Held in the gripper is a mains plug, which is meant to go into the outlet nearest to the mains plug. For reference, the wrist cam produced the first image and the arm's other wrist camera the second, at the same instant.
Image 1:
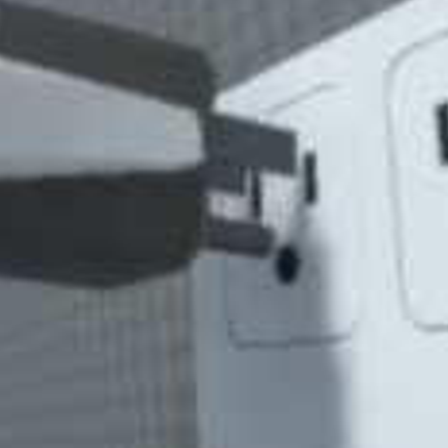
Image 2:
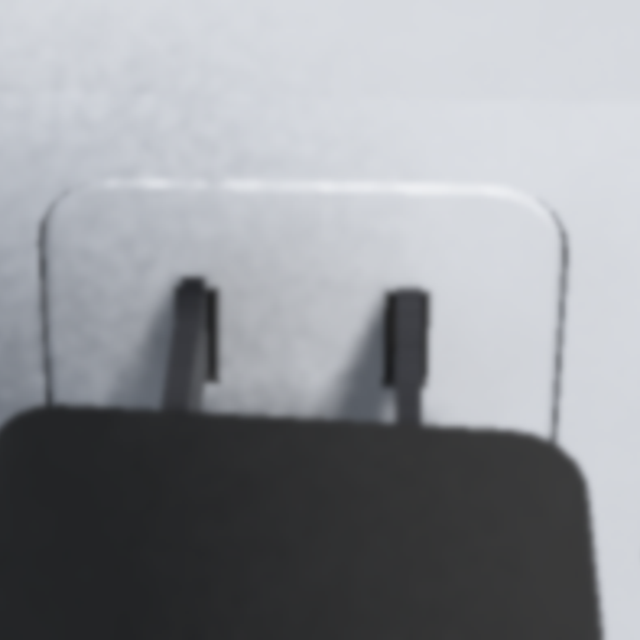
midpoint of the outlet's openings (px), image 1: [284, 222]
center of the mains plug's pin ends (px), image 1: [269, 201]
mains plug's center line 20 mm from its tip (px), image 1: [138, 175]
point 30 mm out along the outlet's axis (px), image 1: [88, 209]
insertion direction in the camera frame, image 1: [0.87, 0.03, 0.49]
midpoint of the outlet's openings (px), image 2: [300, 402]
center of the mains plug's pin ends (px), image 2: [301, 396]
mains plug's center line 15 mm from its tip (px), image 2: [287, 583]
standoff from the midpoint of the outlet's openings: 2.5 mm
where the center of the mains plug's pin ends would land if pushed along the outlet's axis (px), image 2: [301, 365]
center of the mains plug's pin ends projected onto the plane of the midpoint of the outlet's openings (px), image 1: [283, 202]

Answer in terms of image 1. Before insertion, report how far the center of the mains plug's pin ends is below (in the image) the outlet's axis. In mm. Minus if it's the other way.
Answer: -2.9

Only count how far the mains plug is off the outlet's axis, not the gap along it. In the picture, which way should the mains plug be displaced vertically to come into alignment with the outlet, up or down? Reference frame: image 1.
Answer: Down

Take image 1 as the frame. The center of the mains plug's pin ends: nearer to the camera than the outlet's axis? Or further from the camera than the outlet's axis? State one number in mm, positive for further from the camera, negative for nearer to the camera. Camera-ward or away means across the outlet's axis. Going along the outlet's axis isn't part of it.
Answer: 0.7

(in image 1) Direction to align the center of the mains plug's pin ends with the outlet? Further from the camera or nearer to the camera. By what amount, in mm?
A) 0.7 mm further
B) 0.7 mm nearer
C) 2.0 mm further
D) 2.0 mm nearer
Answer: B

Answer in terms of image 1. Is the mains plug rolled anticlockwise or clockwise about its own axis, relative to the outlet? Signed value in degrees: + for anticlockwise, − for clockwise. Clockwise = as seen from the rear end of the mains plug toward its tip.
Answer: 0.1

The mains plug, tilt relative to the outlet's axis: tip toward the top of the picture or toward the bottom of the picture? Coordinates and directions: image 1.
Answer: down

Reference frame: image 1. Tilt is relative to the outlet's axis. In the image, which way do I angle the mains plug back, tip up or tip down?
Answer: Tip up

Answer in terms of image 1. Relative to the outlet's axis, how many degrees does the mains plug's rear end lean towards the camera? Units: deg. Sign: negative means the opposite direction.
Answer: -4.1

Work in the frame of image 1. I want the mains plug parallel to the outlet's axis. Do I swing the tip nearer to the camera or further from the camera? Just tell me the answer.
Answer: further

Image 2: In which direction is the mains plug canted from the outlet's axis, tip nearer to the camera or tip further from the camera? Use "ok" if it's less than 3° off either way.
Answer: further

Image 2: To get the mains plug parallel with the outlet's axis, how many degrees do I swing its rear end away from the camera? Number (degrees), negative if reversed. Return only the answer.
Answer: 6.2
